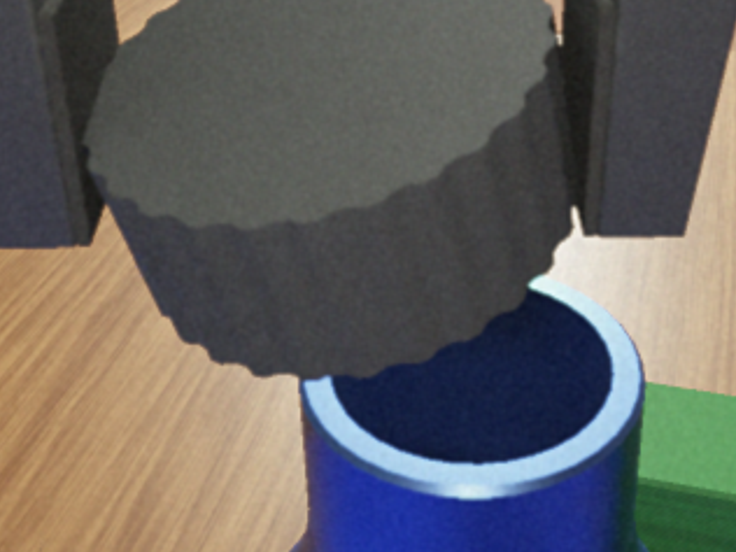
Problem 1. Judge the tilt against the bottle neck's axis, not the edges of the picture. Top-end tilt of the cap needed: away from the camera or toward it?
The top end needs tilting 10° away from the camera.
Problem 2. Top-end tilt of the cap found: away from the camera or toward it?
The top end is tilted 10° toward the camera.
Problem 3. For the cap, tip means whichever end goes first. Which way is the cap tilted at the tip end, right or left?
Right
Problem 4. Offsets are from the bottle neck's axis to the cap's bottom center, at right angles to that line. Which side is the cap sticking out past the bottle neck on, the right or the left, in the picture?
left
